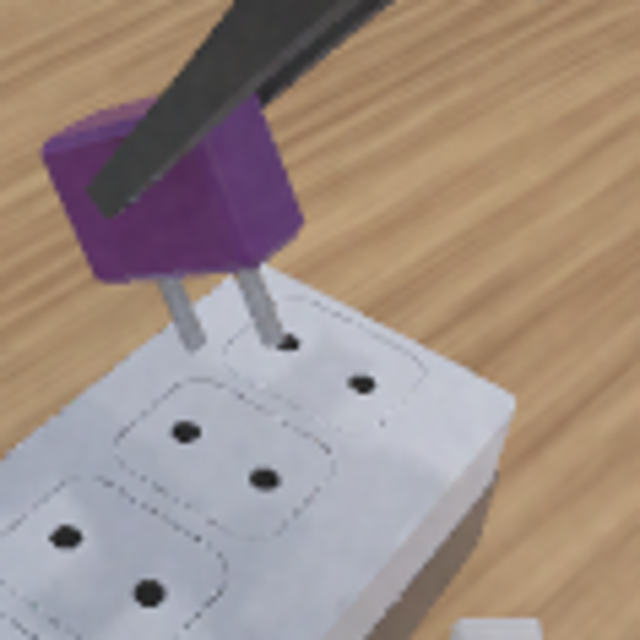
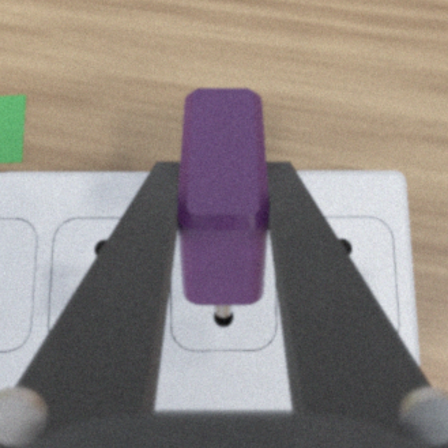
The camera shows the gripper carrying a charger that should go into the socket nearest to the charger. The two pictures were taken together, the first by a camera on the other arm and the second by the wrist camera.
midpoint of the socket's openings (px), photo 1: [224, 455]
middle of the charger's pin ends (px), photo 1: [234, 345]
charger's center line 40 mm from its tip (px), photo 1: [147, 134]
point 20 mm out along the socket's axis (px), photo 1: [232, 377]
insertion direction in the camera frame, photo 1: [-0.09, 0.68, 0.73]
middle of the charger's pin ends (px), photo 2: [223, 276]
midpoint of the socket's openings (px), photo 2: [223, 282]
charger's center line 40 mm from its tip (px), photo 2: [223, 161]
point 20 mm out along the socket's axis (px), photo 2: [223, 279]
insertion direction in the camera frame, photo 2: [0.00, 0.26, 0.97]
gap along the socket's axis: 27.4 mm
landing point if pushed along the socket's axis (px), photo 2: [223, 281]
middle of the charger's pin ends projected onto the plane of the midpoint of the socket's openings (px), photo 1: [223, 454]
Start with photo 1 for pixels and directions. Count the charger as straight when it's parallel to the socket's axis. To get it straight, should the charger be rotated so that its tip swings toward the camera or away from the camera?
Away from the camera
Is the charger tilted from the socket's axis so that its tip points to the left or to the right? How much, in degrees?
right, 27°
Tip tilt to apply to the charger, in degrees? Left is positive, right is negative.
+27°
